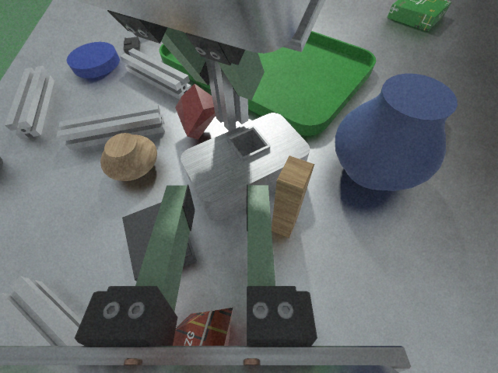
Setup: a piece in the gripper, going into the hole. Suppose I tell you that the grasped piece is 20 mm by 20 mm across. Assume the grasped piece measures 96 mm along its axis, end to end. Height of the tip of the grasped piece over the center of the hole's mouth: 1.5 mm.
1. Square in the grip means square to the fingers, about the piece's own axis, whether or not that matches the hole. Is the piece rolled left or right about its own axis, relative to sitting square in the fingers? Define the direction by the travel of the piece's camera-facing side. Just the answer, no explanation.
left
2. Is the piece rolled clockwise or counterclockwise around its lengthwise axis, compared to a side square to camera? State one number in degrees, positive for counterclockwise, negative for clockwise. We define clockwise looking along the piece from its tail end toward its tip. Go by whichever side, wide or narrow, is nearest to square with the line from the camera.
30.3
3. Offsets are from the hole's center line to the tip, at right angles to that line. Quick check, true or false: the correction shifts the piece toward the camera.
True
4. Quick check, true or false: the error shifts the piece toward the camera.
False
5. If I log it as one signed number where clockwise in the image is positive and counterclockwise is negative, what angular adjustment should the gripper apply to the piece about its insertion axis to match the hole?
7.1°
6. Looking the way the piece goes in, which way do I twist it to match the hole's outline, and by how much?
Clockwise, 7.1°
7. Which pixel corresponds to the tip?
[232, 119]
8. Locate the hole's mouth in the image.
[248, 141]
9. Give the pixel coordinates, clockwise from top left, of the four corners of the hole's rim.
[230, 138], [252, 128], [266, 144], [243, 155]
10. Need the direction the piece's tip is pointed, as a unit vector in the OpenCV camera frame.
[0.03, 0.52, 0.85]
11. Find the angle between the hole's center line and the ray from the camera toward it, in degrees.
41.6
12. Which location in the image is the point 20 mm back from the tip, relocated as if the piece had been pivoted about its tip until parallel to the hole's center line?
[229, 100]
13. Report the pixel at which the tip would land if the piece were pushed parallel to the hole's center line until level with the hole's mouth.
[232, 120]
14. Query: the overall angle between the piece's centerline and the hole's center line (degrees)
0.4
